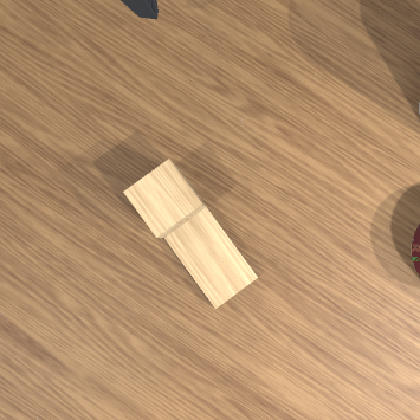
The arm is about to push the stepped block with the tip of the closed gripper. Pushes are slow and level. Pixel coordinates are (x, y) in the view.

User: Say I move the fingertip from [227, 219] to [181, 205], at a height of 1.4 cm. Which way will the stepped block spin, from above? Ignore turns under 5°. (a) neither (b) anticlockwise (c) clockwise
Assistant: b
